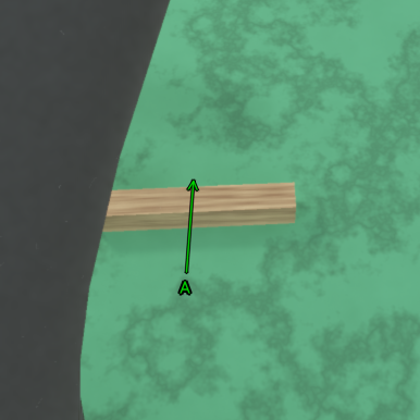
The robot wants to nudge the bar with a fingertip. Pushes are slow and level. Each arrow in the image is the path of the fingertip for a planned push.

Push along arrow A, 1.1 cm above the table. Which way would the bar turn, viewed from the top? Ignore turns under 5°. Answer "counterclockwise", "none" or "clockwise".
clockwise
